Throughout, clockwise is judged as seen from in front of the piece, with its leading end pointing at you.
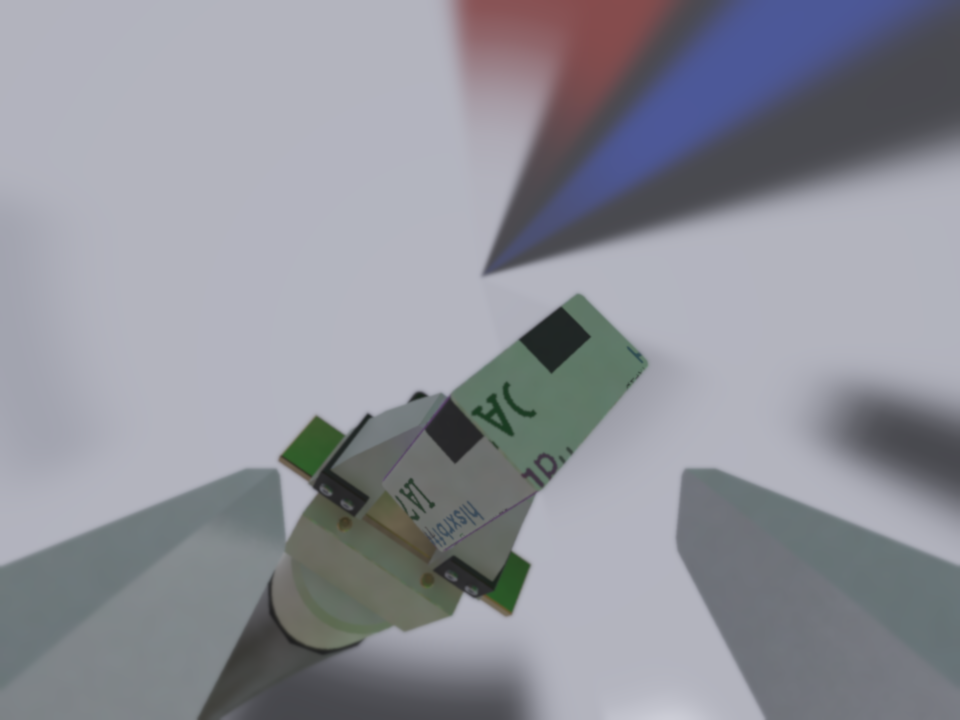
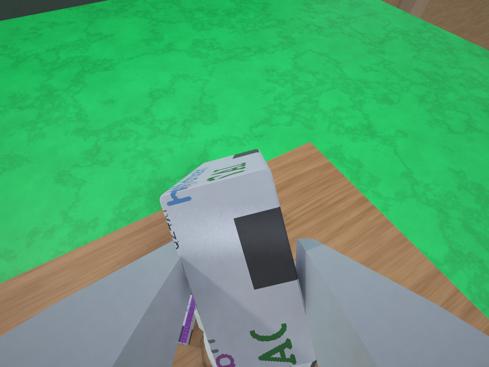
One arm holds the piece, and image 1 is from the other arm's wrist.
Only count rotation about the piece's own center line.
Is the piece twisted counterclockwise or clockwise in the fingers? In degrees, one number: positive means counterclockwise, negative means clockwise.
-15.0
